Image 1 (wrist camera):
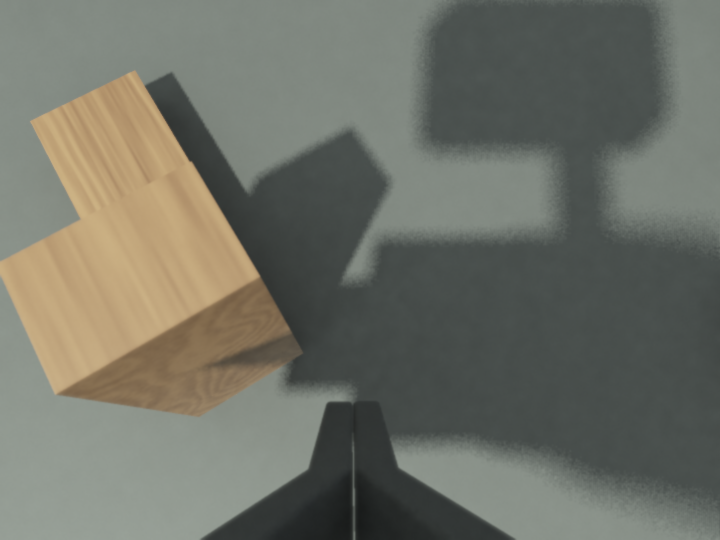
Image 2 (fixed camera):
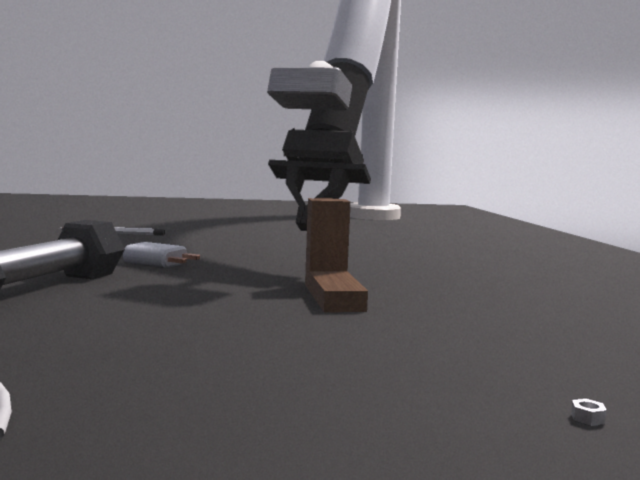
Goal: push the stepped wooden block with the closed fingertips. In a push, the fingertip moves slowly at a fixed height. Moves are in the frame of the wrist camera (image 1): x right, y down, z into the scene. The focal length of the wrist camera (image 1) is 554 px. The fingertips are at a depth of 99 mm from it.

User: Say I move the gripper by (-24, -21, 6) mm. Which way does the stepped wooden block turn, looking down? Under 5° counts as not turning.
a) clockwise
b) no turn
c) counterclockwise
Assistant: b
